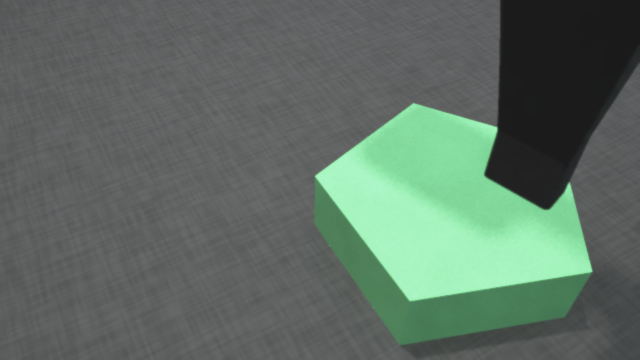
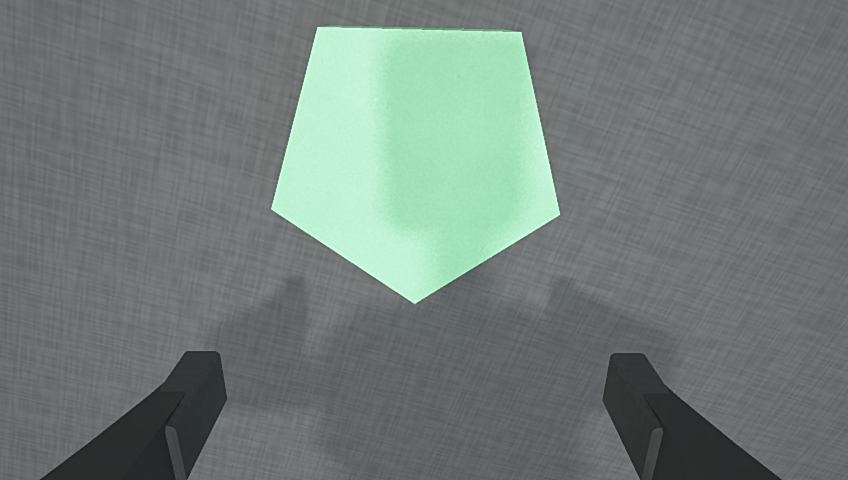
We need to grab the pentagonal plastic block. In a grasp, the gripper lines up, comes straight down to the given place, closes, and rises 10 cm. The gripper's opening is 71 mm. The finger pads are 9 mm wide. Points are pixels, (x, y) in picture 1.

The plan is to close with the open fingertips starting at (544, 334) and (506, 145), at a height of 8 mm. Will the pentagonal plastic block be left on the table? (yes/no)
no
